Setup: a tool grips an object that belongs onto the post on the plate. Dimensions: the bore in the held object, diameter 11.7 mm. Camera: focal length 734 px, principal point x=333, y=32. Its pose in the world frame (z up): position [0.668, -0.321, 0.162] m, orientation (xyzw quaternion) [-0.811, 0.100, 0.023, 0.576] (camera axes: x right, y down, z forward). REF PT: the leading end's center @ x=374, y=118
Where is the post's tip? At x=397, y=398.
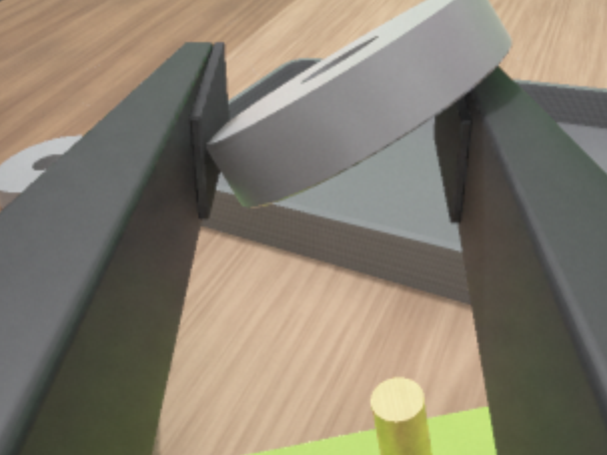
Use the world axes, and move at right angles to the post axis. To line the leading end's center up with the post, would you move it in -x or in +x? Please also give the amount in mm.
3 mm -x
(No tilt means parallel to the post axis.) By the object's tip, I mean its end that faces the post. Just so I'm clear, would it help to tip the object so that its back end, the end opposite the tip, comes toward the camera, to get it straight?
Yes
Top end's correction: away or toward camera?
toward
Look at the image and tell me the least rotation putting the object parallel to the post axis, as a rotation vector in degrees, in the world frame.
[19, 21, 0]
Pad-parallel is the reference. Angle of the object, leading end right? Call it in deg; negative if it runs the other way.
32
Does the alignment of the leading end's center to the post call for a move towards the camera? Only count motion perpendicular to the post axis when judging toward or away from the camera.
no
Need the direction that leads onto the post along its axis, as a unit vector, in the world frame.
[0.00, 0.00, -1.00]
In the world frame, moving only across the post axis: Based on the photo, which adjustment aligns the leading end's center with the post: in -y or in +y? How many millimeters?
1 mm +y
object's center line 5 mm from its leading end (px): x=354, y=85
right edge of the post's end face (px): x=423, y=395
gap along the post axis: 47 mm
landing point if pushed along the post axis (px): x=417, y=400
